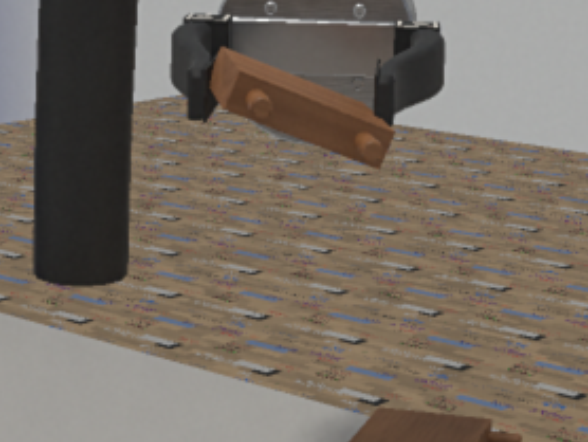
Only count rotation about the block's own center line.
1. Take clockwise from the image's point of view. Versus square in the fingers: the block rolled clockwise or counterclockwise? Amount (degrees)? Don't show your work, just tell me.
21 degrees clockwise
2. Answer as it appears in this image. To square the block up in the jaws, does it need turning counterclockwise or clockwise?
Counterclockwise
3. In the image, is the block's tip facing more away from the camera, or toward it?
Toward
